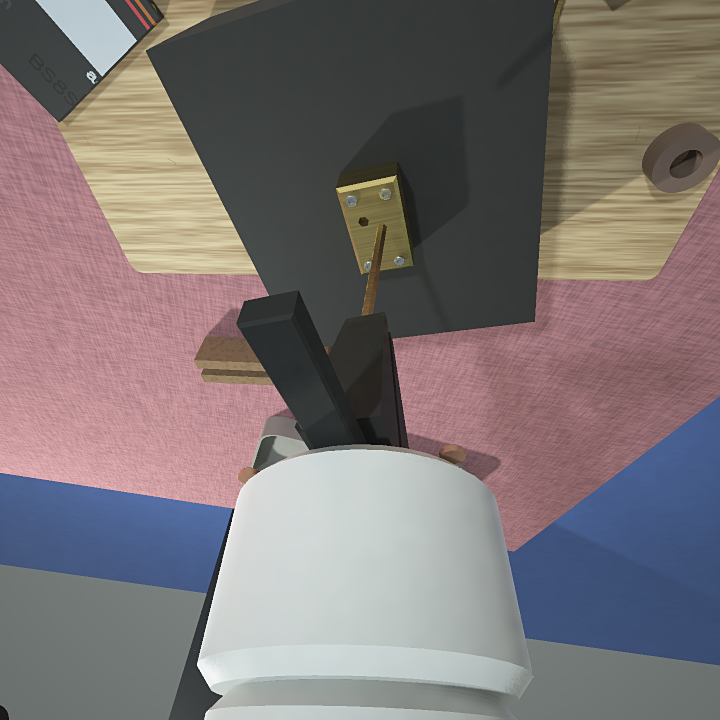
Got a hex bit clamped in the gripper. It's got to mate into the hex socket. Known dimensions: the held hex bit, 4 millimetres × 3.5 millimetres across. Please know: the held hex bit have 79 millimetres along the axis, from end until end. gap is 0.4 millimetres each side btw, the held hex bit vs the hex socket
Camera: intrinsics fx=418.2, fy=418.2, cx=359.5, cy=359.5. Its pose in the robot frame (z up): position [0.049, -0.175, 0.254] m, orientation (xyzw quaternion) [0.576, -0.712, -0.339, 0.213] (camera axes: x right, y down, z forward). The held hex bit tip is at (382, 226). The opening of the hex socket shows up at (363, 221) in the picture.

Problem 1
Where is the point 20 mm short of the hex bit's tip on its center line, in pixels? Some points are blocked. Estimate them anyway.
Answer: (376, 259)

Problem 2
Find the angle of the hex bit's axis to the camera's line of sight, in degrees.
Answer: 35.6

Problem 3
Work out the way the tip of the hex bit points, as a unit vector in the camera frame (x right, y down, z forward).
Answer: [0.13, -0.79, 0.59]

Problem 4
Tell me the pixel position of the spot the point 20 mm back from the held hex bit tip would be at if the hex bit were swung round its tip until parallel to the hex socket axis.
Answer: (379, 254)

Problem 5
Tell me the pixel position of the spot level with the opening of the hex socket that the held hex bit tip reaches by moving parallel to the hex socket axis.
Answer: (383, 213)

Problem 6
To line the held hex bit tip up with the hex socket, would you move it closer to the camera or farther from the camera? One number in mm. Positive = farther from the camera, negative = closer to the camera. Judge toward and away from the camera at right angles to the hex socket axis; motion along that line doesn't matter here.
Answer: 5

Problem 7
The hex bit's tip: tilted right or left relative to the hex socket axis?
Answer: Right

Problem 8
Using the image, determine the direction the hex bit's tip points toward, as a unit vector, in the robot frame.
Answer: [0.09, -0.07, -0.99]

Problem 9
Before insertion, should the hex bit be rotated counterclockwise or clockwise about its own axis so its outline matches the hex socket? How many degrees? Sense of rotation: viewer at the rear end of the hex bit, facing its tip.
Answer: Hard to tell from this view: somewhere between 5.0° clockwise and 22.0° counterclockwise. I'd look again from closer, or from another side.

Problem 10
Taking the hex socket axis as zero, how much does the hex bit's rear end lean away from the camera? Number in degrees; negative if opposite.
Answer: 6.3

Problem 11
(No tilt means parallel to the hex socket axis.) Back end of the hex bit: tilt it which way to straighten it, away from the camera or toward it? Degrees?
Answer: Toward the camera, 6.3°

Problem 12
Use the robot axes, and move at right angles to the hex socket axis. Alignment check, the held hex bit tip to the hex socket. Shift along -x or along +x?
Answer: -x

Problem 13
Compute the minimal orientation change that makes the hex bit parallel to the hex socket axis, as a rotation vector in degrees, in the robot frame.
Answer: [4, 5, 0]
